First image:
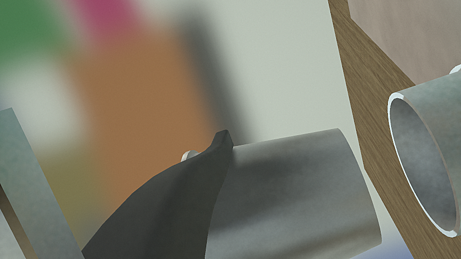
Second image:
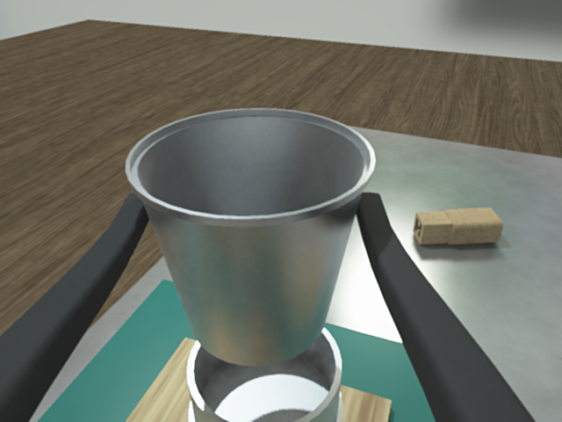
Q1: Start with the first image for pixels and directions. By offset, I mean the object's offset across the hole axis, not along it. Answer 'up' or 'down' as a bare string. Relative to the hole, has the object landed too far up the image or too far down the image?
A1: down
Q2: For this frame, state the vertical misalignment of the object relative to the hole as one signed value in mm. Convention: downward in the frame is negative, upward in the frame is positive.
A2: -0.7 mm
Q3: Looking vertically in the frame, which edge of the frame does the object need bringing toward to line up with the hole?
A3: The top edge
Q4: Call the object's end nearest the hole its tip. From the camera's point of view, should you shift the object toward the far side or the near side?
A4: The near side
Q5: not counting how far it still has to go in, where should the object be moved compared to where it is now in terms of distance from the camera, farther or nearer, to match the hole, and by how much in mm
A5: nearer, 2.3 mm
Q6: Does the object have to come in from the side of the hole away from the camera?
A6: Yes
